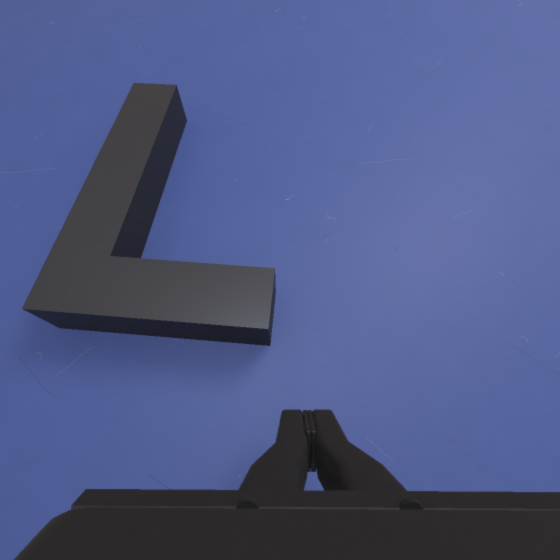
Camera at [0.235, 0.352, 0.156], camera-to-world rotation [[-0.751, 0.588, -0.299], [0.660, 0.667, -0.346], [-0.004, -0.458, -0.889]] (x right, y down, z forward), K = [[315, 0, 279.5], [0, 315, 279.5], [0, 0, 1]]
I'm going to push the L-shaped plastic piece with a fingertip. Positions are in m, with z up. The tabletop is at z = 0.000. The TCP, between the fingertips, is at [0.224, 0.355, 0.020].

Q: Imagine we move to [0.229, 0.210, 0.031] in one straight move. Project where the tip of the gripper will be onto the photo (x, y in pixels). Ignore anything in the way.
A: [106, 199]

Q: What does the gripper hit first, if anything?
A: The L-shaped plastic piece

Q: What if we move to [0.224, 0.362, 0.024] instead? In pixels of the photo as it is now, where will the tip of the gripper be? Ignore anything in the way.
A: [321, 442]

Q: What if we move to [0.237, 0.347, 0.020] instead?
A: [267, 434]
